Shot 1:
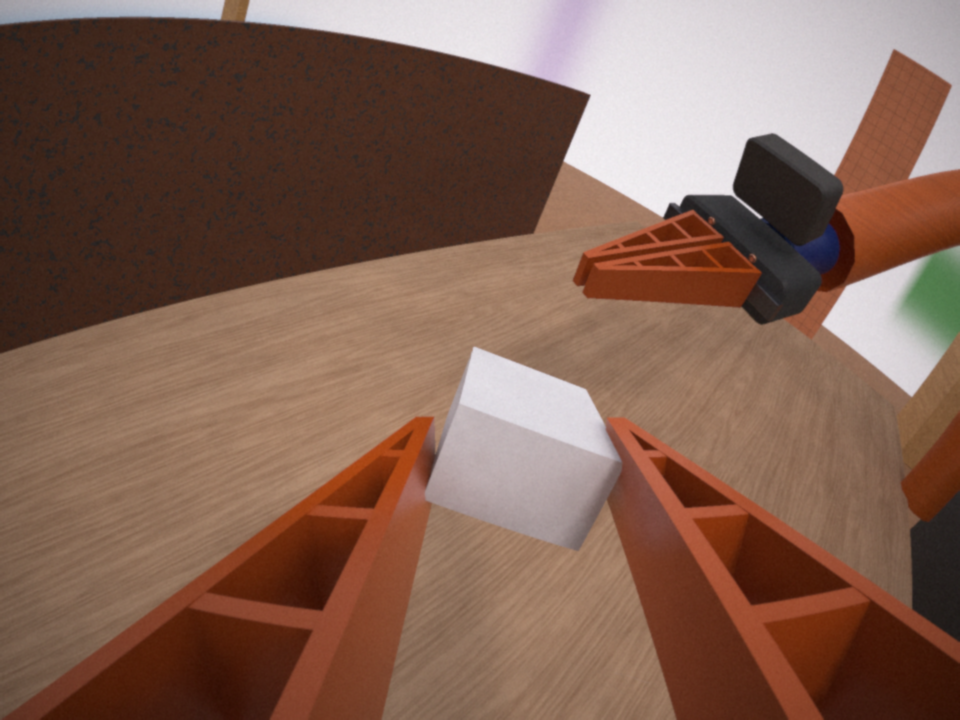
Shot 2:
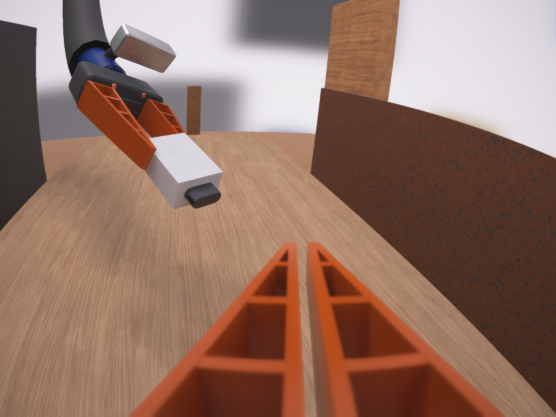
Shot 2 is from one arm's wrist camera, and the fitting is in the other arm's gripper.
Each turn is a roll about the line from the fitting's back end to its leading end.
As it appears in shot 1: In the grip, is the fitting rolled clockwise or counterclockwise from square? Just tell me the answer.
Clockwise

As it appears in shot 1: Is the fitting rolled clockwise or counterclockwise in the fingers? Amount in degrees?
Clockwise, 21°

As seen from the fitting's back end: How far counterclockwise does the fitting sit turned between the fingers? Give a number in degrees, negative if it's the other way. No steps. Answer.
-21

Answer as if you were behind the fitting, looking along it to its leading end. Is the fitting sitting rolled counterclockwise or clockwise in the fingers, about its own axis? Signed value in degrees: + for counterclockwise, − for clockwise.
-21
